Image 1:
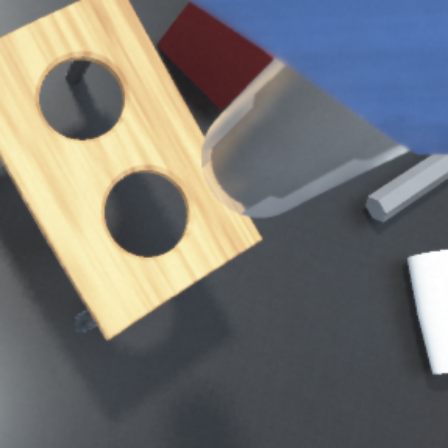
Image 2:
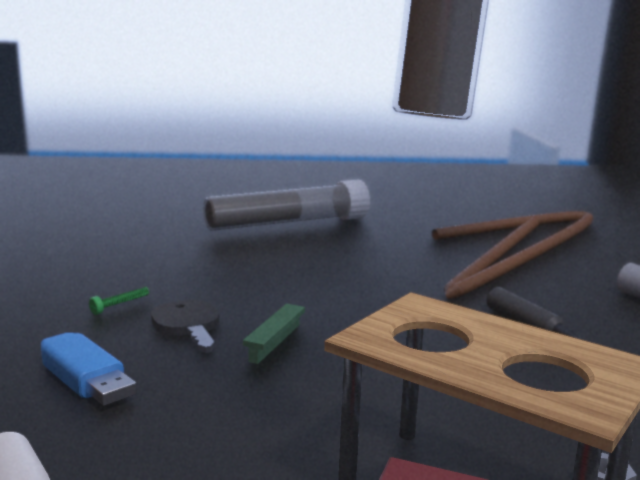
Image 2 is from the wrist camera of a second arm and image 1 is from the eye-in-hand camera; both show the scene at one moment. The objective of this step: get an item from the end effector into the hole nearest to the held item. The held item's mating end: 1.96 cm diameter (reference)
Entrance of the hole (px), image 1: x=148, y=212
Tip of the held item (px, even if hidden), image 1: x=256, y=161
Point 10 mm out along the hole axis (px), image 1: x=160, y=202
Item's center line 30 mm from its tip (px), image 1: x=322, y=112
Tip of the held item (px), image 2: x=430, y=115
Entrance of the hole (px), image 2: x=430, y=333
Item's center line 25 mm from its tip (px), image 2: x=445, y=8
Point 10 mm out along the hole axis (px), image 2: x=433, y=298
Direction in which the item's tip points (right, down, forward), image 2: [-0.10, 0.97, 0.23]
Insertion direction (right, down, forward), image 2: [-0.03, 0.95, 0.30]
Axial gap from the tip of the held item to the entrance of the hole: 57.2 mm
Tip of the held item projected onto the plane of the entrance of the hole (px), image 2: x=414, y=330
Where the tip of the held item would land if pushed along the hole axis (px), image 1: x=162, y=226
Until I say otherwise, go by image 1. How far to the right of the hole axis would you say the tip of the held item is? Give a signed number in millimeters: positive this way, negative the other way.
3.3
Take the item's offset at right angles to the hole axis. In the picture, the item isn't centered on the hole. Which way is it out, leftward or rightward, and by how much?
Rightward, 3.3 mm
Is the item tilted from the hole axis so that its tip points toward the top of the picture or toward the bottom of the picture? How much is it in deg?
Up, 3 degrees
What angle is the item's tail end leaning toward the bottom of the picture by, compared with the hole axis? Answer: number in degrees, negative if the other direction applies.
3
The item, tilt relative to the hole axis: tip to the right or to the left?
Right
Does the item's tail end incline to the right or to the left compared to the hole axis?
Left
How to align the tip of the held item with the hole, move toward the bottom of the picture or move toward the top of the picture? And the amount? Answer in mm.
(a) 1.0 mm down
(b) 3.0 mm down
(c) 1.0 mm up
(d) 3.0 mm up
d
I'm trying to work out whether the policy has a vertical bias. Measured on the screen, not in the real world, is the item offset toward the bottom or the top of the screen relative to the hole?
Bottom
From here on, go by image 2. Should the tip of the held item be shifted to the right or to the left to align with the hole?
Right
